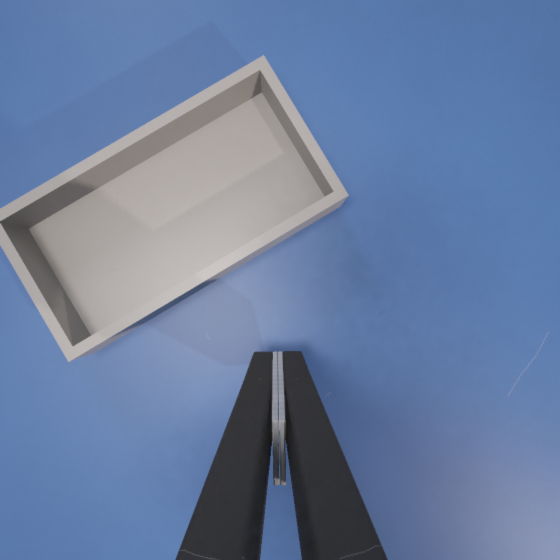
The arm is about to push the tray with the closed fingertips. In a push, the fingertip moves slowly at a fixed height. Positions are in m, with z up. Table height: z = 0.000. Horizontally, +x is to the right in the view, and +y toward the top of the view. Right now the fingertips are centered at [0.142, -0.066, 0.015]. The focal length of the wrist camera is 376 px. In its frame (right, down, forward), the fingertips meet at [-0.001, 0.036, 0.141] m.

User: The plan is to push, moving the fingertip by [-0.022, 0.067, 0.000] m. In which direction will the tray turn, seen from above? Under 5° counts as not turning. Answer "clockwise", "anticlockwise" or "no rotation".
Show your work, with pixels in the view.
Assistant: The push goes from [278, 376] to [219, 198].
In the view, it goes mostly up.
The center of mass is at [176, 213]. Projected to the push's height, it's at [171, 209].
The push's line passes right of the center of mass.
Pushing up, right of the center of mass, turns it counterclockwise.
Answer: anticlockwise

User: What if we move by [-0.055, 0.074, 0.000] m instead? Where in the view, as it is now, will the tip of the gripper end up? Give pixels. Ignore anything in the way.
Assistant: [132, 180]
